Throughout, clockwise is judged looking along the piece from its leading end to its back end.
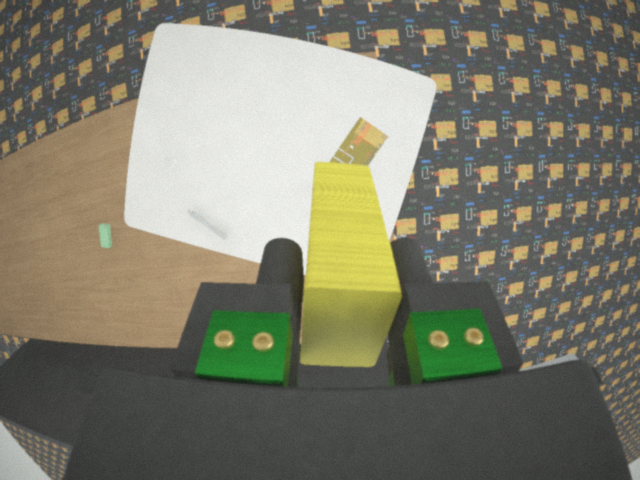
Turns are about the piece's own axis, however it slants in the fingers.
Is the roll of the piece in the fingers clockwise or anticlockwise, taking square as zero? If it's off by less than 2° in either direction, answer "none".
anticlockwise
